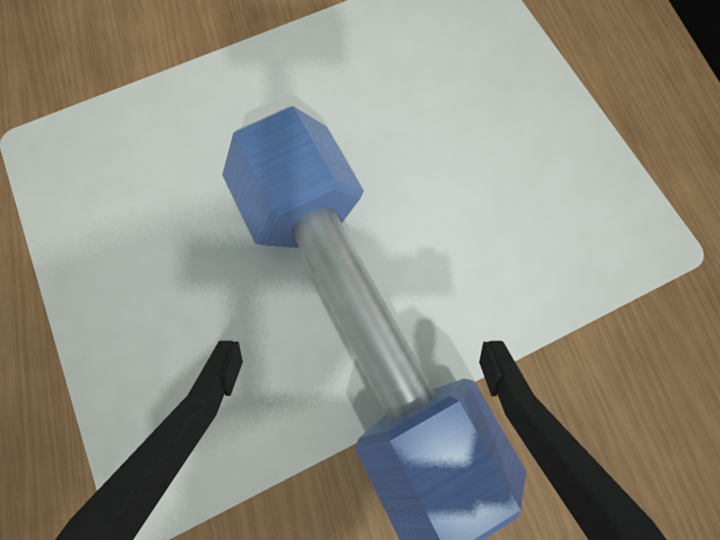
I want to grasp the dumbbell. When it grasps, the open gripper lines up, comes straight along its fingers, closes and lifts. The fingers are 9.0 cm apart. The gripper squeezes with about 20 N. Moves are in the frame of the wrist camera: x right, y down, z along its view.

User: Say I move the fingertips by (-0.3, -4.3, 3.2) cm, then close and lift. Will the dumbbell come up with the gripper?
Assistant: No.

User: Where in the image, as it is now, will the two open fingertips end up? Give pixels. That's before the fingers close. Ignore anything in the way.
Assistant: (255, 242) and (453, 242)

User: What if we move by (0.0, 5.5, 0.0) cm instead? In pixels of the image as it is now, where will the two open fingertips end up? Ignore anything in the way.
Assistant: (241, 496) and (480, 497)

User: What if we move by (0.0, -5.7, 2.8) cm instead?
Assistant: (260, 211) and (461, 211)

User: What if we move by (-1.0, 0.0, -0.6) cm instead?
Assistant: (208, 354) and (457, 354)

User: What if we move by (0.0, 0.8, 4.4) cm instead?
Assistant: (268, 349) and (453, 349)
